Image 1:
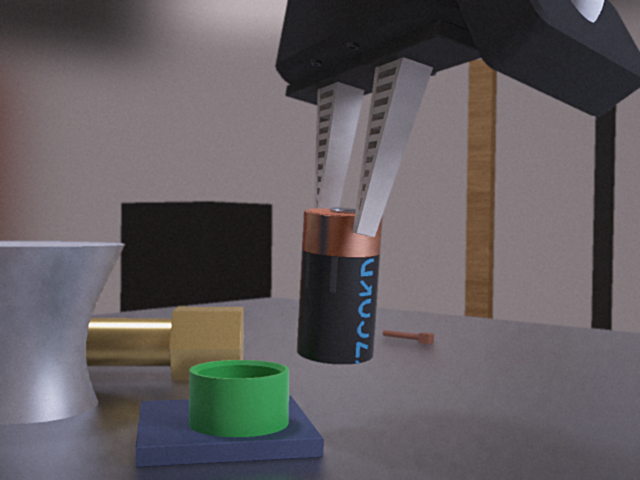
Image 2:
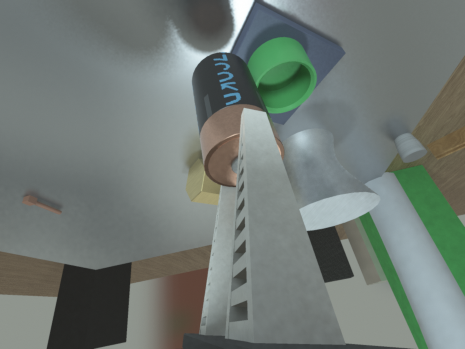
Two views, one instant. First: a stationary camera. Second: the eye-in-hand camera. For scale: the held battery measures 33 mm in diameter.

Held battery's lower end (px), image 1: (334, 353)
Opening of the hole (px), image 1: (239, 368)
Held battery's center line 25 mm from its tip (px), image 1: (338, 296)
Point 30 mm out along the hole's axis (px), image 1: (240, 295)
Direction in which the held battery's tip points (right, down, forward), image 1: [-0.05, 0.99, 0.13]
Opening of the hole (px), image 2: (284, 89)
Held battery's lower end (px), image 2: (221, 82)
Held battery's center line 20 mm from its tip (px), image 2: (227, 103)
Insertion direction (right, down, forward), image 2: [-0.15, -0.85, 0.51]
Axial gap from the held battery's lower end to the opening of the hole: 4.2 mm
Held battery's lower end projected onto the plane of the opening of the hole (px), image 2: (220, 77)
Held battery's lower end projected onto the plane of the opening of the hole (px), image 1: (334, 363)

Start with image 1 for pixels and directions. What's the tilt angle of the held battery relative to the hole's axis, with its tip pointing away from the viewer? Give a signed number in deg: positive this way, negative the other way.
7

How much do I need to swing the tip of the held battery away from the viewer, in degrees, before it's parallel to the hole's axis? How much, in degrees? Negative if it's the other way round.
-7

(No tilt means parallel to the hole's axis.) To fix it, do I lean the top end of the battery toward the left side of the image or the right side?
Left side

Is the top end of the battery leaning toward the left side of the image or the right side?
Right side

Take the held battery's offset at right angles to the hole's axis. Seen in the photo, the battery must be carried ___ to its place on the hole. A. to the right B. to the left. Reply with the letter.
B

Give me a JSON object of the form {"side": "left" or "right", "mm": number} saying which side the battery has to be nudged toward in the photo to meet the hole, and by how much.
{"side": "left", "mm": 39.8}

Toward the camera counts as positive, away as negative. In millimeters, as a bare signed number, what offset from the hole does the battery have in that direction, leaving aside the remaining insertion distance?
-13.0

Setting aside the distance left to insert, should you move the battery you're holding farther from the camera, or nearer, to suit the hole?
Nearer
